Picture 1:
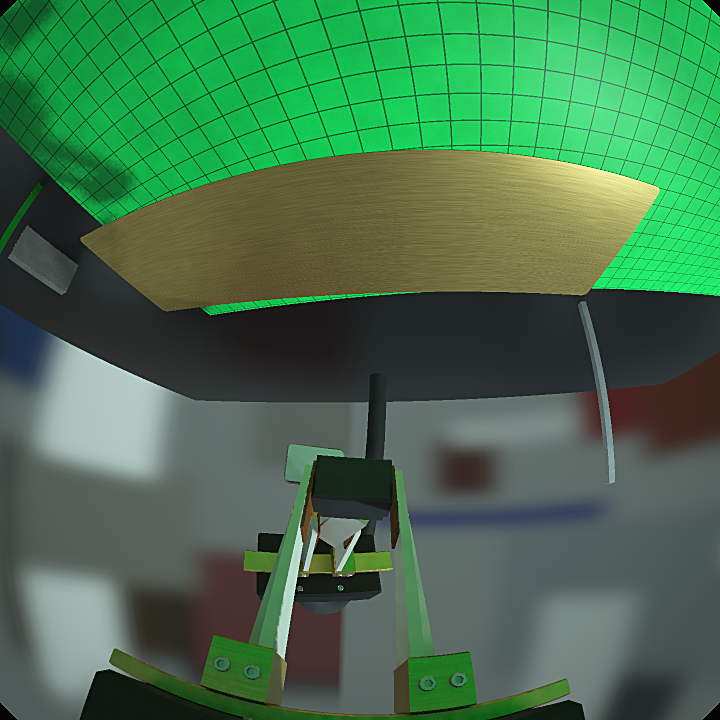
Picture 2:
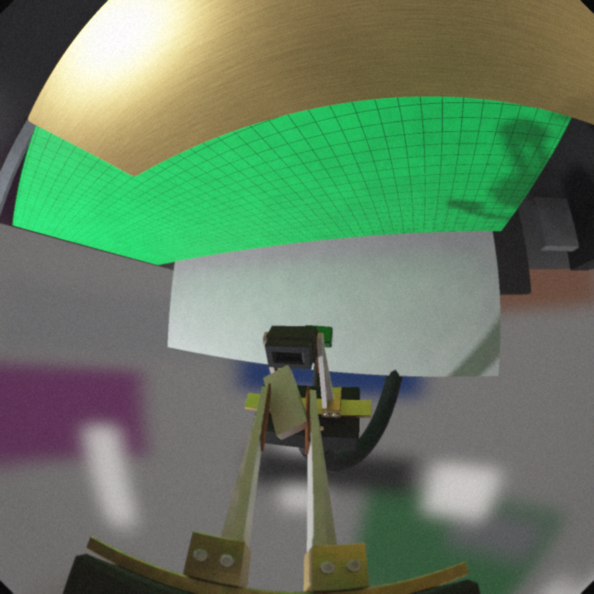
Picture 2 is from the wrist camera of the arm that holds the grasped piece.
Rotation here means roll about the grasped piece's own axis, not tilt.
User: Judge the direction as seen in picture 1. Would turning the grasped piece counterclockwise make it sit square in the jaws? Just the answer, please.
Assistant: yes
